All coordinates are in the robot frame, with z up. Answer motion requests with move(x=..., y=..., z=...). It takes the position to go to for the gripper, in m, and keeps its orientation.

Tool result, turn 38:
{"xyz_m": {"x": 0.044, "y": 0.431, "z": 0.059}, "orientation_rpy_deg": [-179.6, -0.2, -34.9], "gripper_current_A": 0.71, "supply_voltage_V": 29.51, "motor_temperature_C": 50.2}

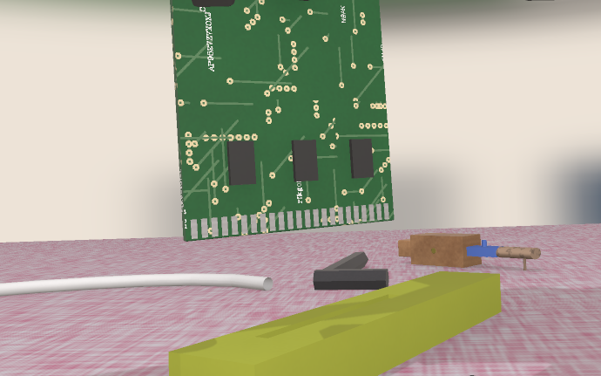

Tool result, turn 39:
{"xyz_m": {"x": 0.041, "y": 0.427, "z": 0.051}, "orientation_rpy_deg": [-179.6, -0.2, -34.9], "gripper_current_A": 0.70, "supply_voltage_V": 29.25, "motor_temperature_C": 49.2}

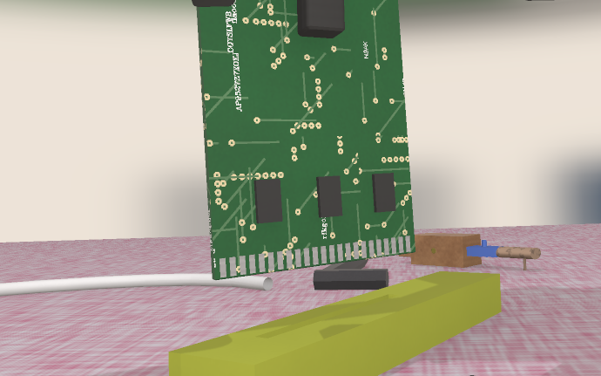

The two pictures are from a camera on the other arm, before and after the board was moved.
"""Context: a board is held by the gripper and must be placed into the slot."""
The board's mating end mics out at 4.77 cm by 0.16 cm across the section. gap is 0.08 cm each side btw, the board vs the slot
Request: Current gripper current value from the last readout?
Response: 0.70 A

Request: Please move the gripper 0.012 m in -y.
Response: move(x=0.041, y=0.415, z=0.051)

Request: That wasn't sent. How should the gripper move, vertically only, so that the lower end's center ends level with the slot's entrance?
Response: move(x=0.041, y=0.427, z=0.040)

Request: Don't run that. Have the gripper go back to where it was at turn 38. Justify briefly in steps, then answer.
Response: Now at {"x": 0.041, "y": 0.427, "z": 0.051}
Move by {"x": 0.003, "y": 0.004, "z": 0.008}
x: 0.041 + 0.003 = 0.044
y: 0.427 + 0.004 = 0.431
z: 0.051 + 0.008 = 0.059
So: move(x=0.044, y=0.431, z=0.059)
